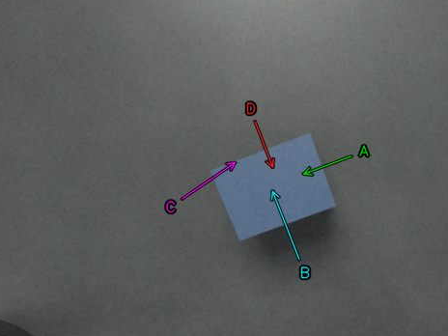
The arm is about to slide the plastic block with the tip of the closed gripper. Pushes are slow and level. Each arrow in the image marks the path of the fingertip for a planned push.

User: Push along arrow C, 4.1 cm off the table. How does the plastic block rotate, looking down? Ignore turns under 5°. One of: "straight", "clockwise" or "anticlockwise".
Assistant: clockwise
